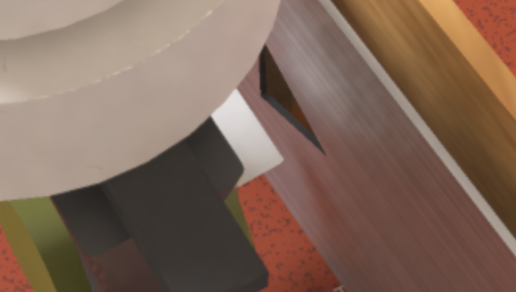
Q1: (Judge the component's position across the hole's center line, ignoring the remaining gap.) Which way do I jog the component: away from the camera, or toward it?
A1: toward
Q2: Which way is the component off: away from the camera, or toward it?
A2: away
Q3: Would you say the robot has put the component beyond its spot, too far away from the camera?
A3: Yes
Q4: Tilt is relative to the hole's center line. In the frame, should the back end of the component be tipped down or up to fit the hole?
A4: down
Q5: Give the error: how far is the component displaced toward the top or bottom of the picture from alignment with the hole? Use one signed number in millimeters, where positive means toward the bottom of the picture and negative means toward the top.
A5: +3.5 mm
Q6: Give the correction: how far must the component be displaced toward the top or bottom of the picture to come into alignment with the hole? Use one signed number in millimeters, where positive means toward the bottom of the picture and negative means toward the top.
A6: -3.5 mm
